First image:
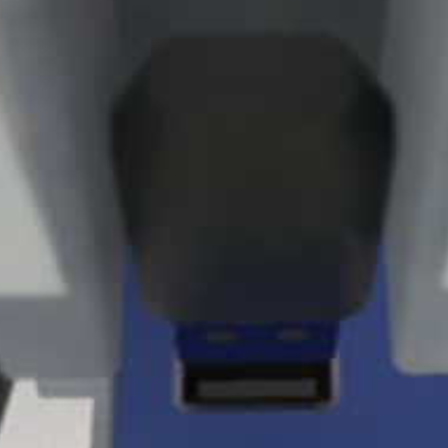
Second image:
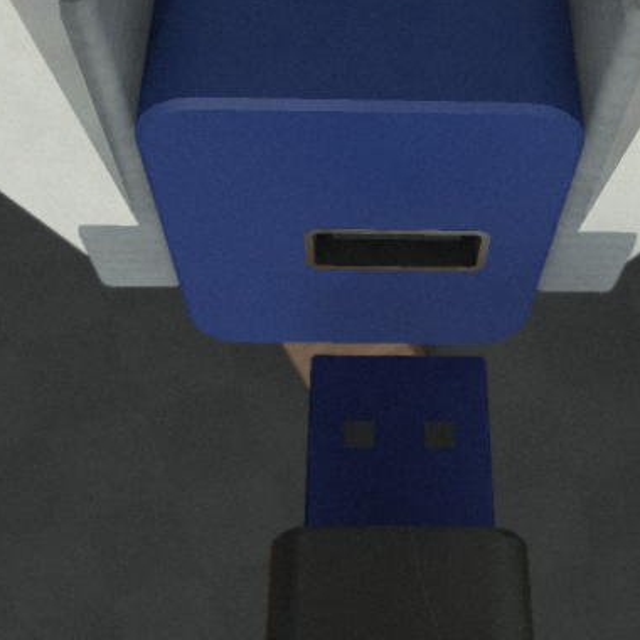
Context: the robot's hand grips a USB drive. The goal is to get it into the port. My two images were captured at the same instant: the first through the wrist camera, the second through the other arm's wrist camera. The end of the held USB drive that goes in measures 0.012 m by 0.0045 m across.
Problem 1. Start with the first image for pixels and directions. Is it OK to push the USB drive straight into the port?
Yes. It's lined up and straight, so push it straight in.
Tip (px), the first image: (256, 334)
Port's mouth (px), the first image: (256, 375)
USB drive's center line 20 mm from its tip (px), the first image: (254, 223)
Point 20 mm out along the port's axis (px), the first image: (255, 280)
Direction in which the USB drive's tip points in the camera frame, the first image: [-0.02, 0.43, 0.90]
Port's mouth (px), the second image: (396, 250)
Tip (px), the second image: (397, 367)
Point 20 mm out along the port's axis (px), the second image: (398, 518)
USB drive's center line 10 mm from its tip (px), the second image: (398, 509)
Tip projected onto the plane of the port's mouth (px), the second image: (396, 250)
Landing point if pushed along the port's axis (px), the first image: (256, 375)

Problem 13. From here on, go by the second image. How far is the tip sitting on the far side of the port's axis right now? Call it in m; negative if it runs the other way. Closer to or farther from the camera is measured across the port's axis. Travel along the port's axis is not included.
0.000
